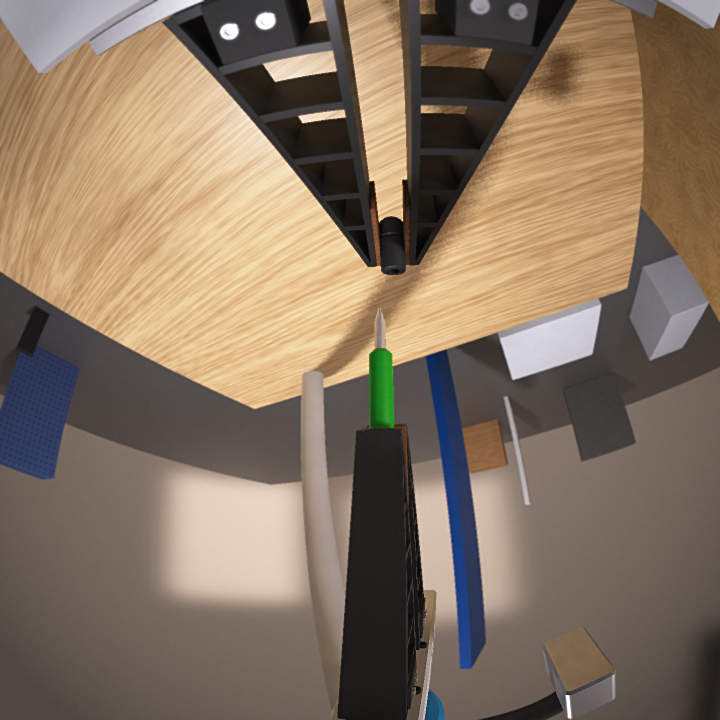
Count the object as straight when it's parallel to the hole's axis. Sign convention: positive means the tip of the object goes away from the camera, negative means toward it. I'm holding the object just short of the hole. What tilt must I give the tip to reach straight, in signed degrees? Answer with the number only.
-8.6
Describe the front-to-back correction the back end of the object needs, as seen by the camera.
Leaning away from the camera
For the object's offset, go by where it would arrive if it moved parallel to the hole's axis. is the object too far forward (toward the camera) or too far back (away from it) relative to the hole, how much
too far back, 6.9 mm
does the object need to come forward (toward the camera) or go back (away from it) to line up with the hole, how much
forward, 6.9 mm
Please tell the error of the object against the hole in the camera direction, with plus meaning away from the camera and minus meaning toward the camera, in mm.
+6.9 mm
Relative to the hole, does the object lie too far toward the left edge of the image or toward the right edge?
It lies too far toward the left edge.
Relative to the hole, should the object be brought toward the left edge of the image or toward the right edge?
It should be brought toward the right edge.
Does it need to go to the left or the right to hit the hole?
right
